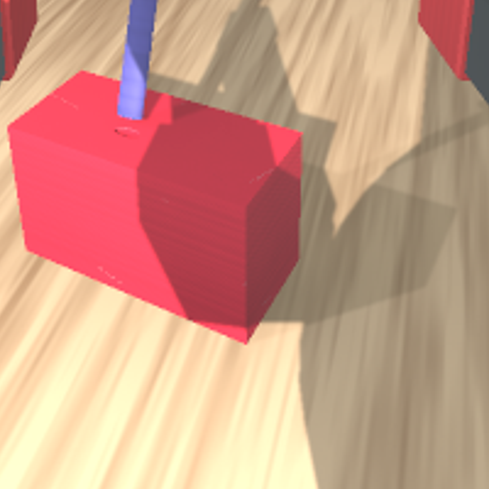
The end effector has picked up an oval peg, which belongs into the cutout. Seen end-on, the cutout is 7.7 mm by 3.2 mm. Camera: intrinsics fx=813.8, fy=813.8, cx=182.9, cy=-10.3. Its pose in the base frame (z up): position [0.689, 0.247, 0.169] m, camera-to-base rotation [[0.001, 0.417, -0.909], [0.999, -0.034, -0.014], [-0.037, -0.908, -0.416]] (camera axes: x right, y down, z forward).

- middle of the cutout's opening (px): [127, 132]
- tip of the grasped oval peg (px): [129, 117]
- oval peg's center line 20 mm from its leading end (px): [138, 45]
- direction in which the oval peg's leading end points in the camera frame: [-0.13, 0.98, 0.15]
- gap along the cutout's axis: 3.3 mm
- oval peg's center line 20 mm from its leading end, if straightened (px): [124, 52]
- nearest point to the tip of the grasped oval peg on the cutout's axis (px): [126, 122]
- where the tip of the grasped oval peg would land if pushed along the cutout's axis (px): [130, 127]
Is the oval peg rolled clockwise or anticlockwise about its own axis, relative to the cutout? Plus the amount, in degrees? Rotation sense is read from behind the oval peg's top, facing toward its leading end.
Can't tell exactly from this view: somewhere between 13° clockwise and 24° anticlockwise. A closer look or another angle would help.
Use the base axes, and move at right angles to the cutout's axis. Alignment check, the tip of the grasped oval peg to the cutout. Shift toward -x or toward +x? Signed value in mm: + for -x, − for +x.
-2.4
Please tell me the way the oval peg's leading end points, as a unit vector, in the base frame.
[0.27, -0.16, -0.95]
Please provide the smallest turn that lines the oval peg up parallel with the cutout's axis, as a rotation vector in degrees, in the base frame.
[10, 16, 0]
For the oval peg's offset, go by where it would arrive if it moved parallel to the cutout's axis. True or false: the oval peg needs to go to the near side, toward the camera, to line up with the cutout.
True
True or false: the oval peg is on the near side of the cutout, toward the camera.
False
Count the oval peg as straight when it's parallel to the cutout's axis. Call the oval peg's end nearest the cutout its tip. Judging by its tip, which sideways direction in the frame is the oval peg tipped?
Left
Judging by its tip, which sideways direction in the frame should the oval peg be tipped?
Right
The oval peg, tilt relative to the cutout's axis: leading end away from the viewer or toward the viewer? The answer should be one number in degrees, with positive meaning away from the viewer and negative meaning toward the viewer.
-15
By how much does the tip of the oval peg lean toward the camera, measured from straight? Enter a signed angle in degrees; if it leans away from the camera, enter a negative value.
15°
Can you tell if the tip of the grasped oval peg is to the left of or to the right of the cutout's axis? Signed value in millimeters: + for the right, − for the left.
0.8
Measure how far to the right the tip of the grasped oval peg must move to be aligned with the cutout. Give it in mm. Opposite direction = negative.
-0.8
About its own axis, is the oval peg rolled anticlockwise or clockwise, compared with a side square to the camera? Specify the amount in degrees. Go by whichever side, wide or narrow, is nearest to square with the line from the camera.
Hard to tell from this view: somewhere between 46° clockwise and 9° clockwise. I'd look again from closer, or from another side.
